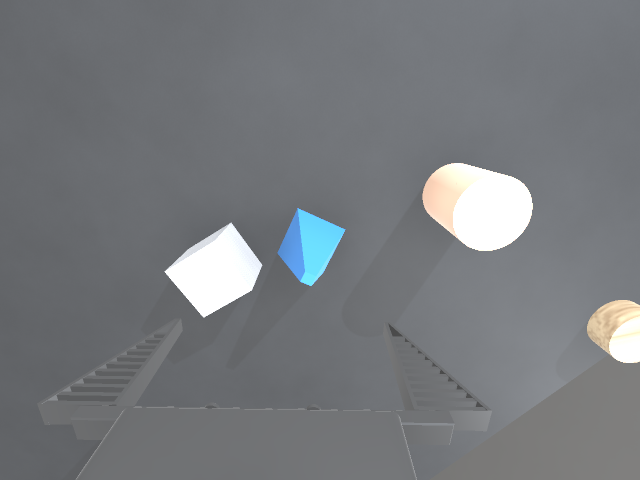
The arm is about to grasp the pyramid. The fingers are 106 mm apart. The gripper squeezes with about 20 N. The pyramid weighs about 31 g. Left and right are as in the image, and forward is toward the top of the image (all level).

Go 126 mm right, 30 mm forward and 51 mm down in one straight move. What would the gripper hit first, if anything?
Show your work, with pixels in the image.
Path of the gripper's tip: [283, 326] to [485, 239]
Height above the table: 76 mm to 25 mm
After 66 mm, a finger hits the pyramid at [297, 276].
Answer: The pyramid
